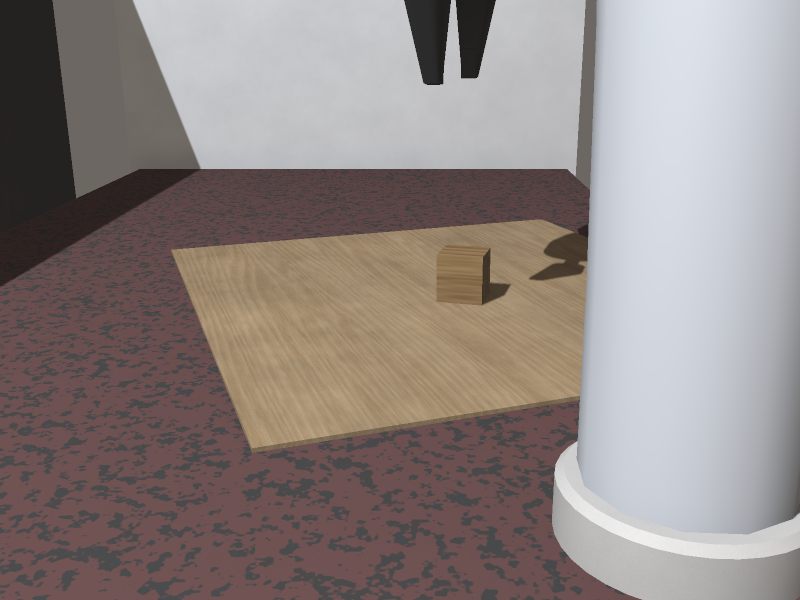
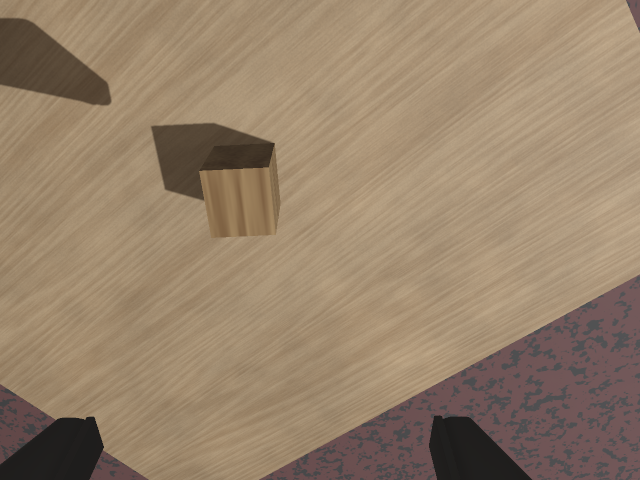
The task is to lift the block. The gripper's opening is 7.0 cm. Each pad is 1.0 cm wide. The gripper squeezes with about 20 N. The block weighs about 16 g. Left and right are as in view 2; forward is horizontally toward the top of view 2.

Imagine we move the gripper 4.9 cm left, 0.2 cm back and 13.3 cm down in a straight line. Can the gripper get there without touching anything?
No
